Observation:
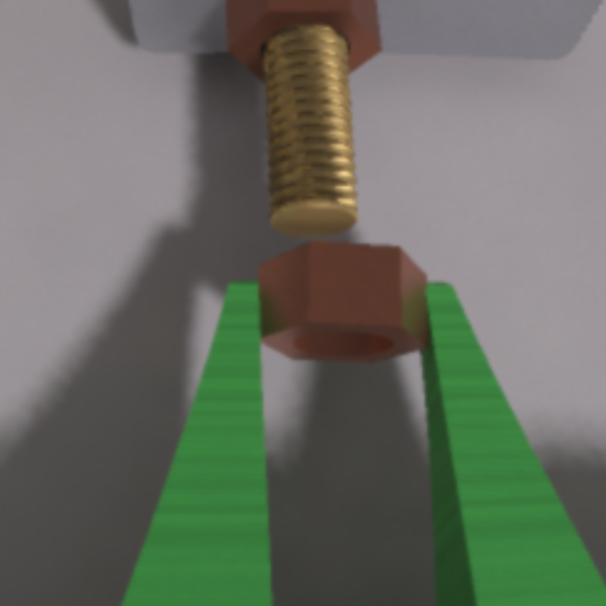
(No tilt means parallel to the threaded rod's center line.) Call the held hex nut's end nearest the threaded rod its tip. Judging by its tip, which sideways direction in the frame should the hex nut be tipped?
Left
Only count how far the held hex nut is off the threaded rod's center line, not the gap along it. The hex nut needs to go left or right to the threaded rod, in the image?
Left
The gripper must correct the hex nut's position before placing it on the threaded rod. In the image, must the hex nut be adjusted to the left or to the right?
To the left
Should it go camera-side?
Yes.
